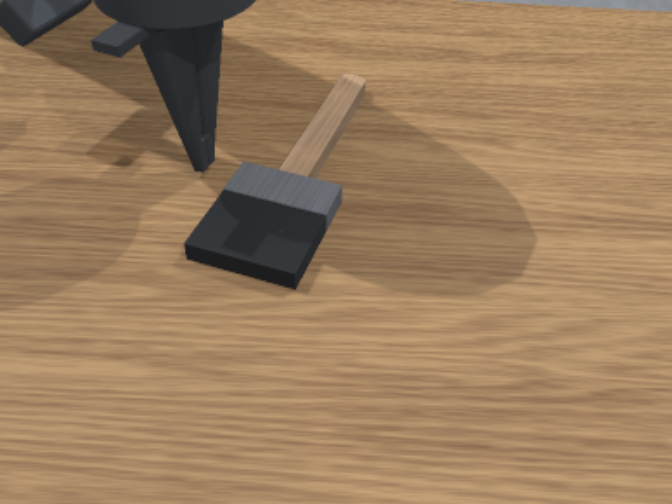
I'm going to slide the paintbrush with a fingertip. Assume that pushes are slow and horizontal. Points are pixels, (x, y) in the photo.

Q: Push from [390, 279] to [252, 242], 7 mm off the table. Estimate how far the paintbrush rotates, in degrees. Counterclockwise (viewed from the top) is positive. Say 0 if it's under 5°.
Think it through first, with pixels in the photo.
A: In the photo, it goes mostly left.
The center of mass is at [291, 183].
The push's line passes below the center of mass.
Pushing left, below the center of mass, turns it clockwise.
Answer: -16
